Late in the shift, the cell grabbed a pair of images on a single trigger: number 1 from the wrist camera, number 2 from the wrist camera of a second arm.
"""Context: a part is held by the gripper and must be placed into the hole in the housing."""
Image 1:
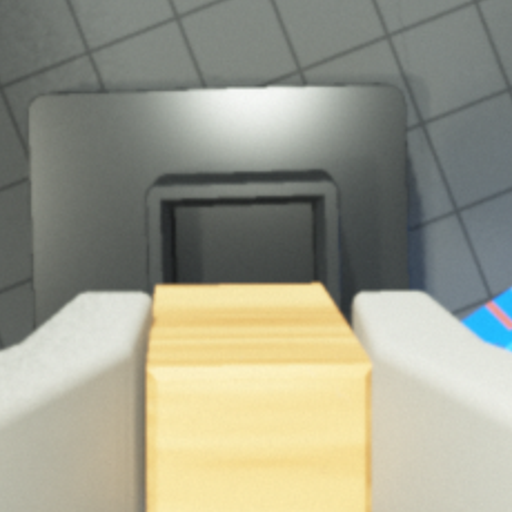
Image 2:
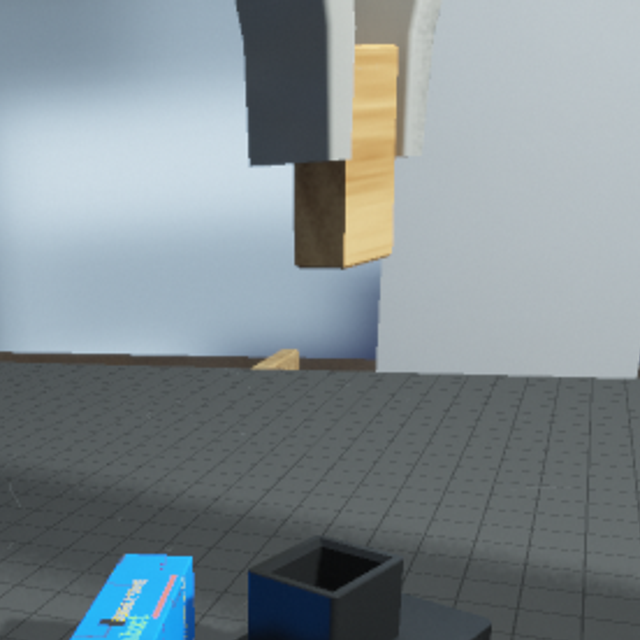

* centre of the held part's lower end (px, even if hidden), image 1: (238, 343)
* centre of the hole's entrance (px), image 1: (244, 264)
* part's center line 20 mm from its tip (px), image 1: (246, 382)
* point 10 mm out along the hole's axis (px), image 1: (244, 273)
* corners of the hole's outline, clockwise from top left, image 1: (169, 208), (315, 204), (318, 320), (173, 325)
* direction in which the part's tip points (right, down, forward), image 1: [-0.08, -0.01, 1.00]
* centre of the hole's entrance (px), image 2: (325, 563)
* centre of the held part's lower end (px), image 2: (343, 262)
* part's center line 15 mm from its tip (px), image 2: (343, 197)
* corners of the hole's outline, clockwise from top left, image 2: (267, 568), (321, 540), (384, 557), (331, 588)
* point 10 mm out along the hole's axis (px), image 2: (326, 530)
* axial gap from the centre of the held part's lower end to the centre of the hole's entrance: 81.6 mm
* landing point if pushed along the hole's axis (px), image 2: (333, 565)
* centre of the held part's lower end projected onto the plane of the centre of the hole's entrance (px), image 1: (243, 251)
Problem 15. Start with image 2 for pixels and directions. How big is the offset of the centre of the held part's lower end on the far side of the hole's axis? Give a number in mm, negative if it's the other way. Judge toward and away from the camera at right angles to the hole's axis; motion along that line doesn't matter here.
-1.2
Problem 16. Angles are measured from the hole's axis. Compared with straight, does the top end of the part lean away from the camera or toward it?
toward
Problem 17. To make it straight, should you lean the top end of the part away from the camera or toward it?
away
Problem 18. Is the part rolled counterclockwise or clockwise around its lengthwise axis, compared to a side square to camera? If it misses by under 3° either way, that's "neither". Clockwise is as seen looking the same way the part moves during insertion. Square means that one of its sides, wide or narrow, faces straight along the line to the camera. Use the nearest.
clockwise
